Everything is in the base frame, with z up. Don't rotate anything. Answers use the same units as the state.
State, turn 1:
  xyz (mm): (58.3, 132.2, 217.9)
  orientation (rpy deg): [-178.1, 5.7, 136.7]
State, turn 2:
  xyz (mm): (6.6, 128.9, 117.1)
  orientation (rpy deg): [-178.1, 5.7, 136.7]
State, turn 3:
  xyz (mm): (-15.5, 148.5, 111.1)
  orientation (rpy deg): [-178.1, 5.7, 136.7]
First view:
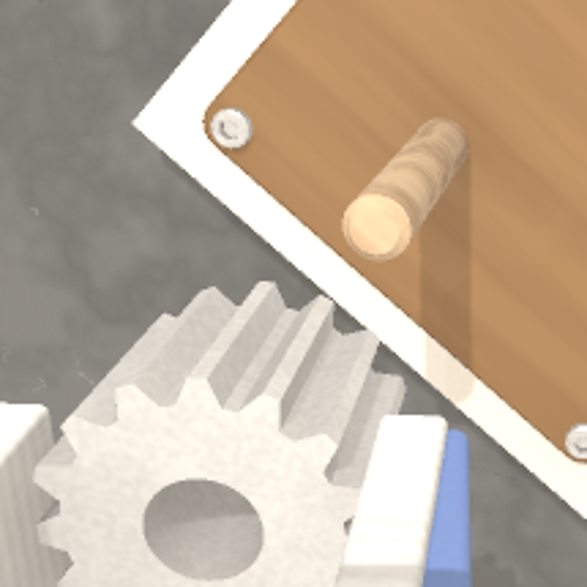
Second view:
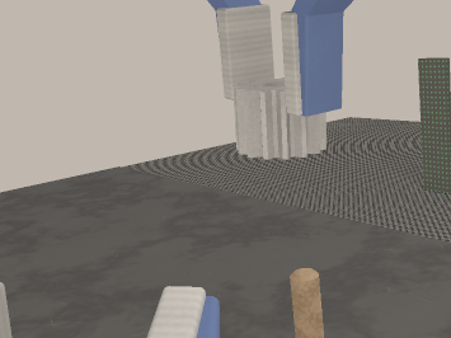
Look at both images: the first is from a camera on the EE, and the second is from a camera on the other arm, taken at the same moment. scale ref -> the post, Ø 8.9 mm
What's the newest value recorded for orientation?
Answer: [-178.1, 5.7, 136.7]

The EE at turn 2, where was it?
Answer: (6.6, 128.9, 117.1)
